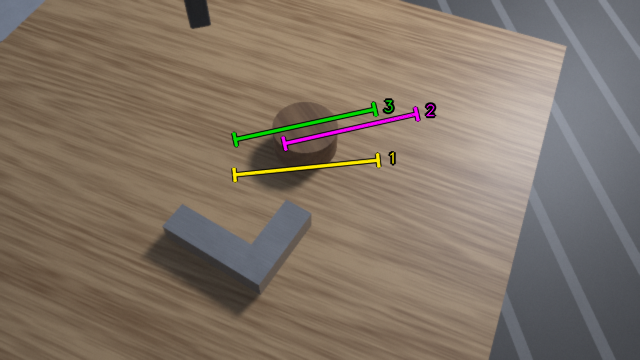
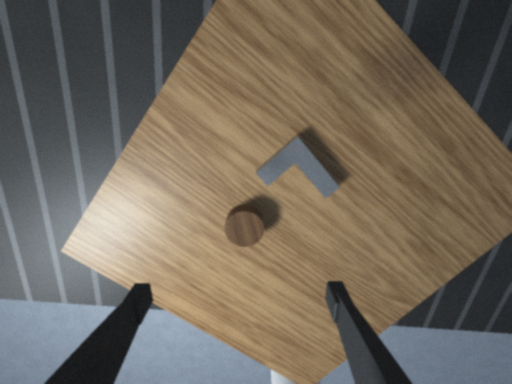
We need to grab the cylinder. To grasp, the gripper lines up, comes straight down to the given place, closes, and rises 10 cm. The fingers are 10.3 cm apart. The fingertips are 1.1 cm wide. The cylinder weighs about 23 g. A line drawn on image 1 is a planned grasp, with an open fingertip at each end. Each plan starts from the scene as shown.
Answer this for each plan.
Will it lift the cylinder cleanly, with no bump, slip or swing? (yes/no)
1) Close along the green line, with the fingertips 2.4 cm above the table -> no
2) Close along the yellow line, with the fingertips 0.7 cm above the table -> no
